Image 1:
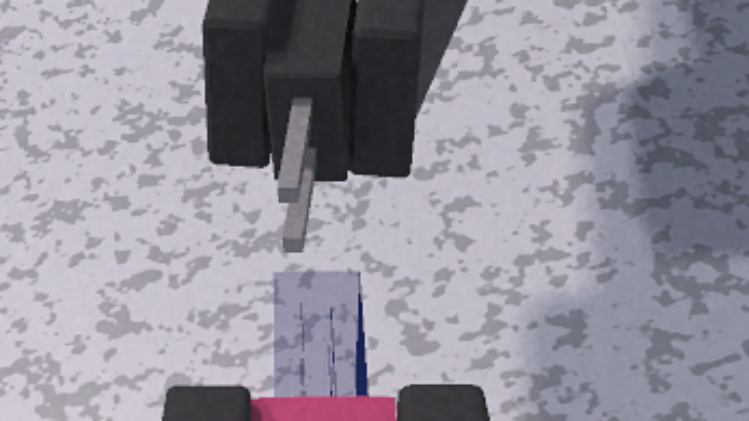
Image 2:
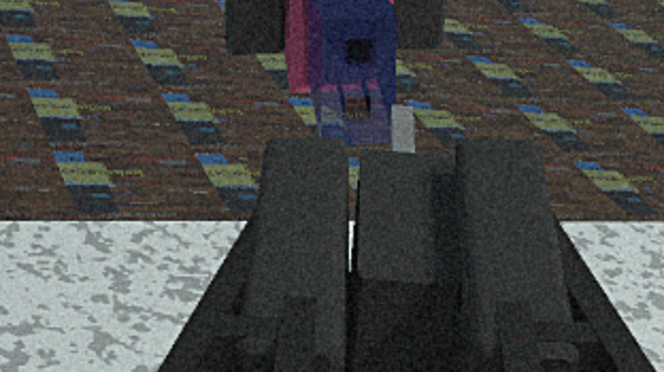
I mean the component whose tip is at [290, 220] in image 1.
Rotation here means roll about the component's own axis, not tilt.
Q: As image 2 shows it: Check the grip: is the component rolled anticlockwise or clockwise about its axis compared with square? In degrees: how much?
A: Clockwise, 4 degrees
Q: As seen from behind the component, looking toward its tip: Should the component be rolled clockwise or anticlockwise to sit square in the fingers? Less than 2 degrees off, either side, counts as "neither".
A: Anticlockwise
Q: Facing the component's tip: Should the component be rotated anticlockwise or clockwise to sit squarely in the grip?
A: Clockwise
